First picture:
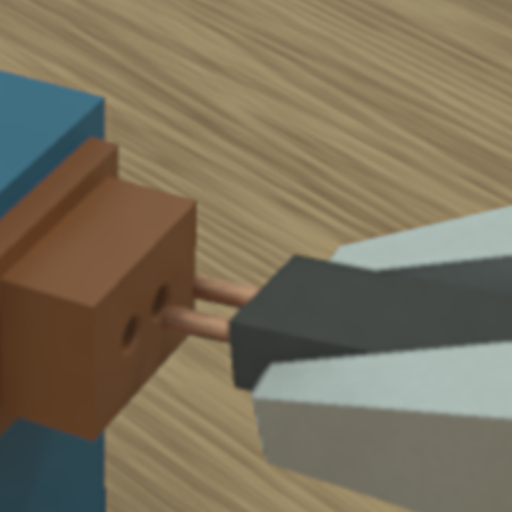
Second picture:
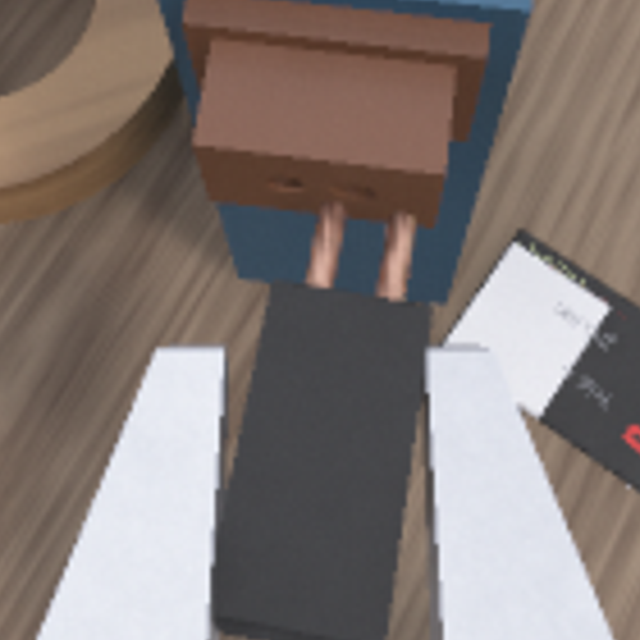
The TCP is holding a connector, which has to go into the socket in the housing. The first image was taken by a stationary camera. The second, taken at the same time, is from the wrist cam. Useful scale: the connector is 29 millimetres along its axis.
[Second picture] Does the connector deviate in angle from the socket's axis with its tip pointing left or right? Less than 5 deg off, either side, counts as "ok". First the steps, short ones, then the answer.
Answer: Tip at (368, 213)
20 mm back along its center line: (319, 492)
If it were straight, that would be at (333, 500)
The difference has a component of 15.2 px left
At about 15.25 px/mm, that's 15.2 / 15.25 = 1.0 mm
Its tail end leans asin(1.0 / 20) = 3° that way, so its tip points right
Answer: ok

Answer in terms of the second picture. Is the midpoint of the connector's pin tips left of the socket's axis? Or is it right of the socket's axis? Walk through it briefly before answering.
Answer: Tip at (368, 213), socket at (319, 188)
Gap along the axis ≈ 1.3 mm
Pushed straight in, it lands at (370, 196)
Its miss has a component of 51.2 px right
Scale that way ≈ 13.67 px/mm
Offset = 51.2 / 13.67 = 3.7 mm
Answer: right

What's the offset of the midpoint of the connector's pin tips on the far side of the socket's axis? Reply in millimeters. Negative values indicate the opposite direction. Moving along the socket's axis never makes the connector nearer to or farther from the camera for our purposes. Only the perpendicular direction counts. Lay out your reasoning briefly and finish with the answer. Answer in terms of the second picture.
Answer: The second picture: tip at (368, 213), socket at (319, 188)
The first picture: tip at (182, 302), socket at (146, 318)
Let g be the gap along the axis, d the offset away from the second picture's camera, and s the offset to the right in the second picture
s ≈ 3.7 mm
In the second picture it looks 1.2 mm out along the axis: 0.95 g + 0.31 d - 0.01 s = 1.2
In the first picture it looks -2.1 mm across the axis (down is positive): 0.82 d - 0.57 s = -2.1
Solving: g = 1.3 mm, d = 0.0 mm
Answer: 0.0

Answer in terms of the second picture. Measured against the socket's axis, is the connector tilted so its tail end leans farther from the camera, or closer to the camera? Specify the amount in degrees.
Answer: 7 deg closer
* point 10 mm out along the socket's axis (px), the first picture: (261, 352)
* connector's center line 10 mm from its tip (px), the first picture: (293, 326)
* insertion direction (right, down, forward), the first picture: [-0.87, -0.21, 0.44]
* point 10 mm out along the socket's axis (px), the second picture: (300, 324)
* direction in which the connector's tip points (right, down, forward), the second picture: [0.18, -0.84, 0.51]
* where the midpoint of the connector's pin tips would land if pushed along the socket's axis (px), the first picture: (168, 298)
